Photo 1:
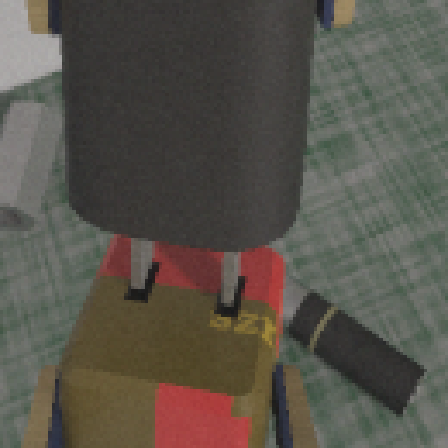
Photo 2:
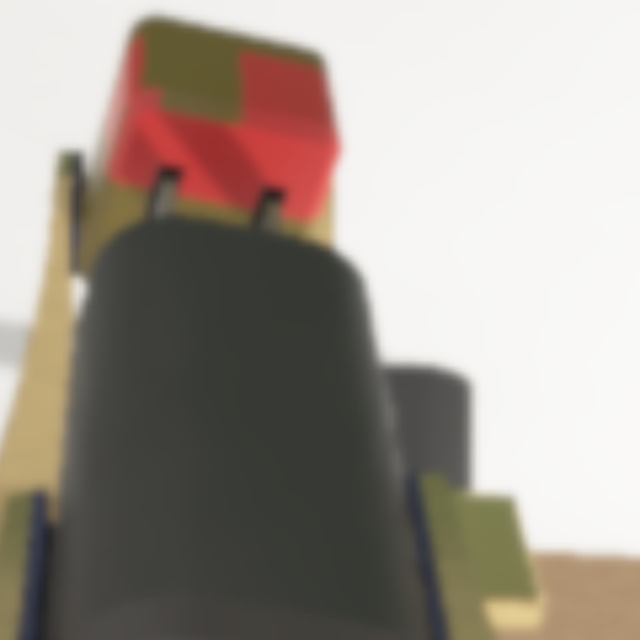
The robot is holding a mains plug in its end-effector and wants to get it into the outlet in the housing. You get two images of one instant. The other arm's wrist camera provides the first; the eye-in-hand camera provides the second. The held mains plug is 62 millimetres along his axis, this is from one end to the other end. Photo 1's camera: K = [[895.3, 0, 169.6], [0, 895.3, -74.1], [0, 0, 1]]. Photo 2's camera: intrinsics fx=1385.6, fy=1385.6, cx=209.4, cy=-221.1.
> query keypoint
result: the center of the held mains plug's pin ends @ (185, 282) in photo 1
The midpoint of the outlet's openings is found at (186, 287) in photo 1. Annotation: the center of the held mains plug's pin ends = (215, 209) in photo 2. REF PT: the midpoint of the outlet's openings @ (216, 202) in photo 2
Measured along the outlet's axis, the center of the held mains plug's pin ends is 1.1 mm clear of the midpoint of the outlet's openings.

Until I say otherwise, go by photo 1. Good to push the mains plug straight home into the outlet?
Yes. It's lined up and straight, so push it straight in.

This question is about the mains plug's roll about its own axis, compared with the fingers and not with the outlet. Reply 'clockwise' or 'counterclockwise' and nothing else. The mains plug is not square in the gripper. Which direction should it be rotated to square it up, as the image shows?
counterclockwise

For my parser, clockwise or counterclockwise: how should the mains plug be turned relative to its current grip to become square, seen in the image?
counterclockwise
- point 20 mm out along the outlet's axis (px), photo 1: (188, 169)
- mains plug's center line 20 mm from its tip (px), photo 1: (188, 163)
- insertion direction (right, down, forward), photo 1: [-0.01, 0.93, 0.36]
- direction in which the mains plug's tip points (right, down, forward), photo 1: [-0.01, 0.93, 0.36]
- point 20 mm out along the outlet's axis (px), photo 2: (221, 328)
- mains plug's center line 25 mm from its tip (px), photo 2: (222, 373)
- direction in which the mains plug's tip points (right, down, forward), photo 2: [-0.02, -0.38, 0.92]
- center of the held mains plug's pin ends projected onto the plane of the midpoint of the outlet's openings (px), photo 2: (215, 203)
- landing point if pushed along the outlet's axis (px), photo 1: (185, 288)
